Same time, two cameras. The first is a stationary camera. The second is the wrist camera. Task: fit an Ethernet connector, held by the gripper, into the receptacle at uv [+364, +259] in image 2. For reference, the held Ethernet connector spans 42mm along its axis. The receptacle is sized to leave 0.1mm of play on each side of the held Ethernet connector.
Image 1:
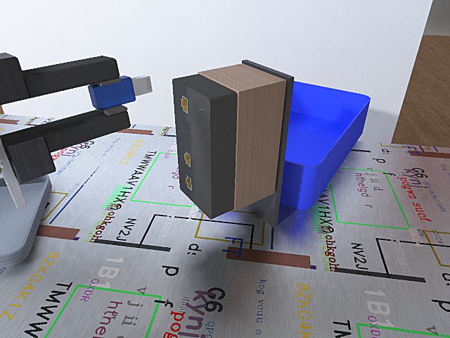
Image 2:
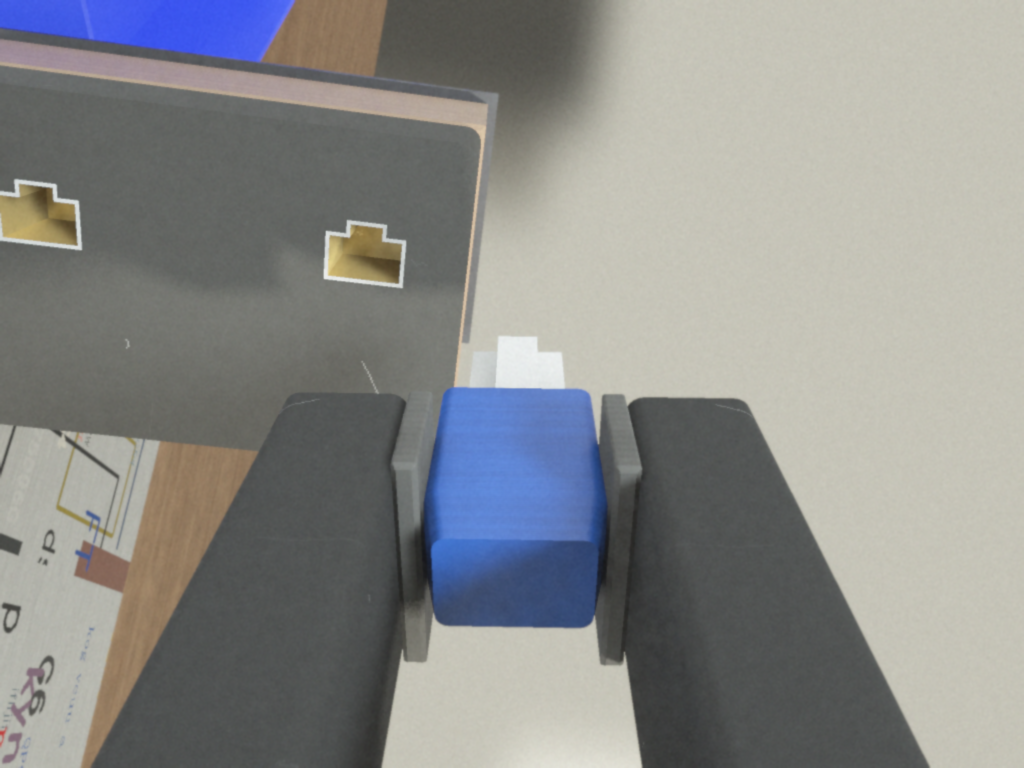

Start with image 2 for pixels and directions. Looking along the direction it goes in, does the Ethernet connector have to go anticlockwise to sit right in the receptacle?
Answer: No
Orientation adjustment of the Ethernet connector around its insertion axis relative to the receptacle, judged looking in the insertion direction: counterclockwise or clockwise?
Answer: clockwise
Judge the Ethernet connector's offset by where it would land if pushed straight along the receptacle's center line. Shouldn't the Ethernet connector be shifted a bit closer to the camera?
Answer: Yes
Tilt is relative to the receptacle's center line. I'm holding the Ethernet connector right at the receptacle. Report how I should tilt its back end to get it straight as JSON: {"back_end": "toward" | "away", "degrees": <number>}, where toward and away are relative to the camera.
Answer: {"back_end": "toward", "degrees": 4}
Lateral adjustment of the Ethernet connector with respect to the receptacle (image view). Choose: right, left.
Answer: Left
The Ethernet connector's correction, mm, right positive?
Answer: -25.5 mm
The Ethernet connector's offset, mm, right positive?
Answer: 25.5 mm
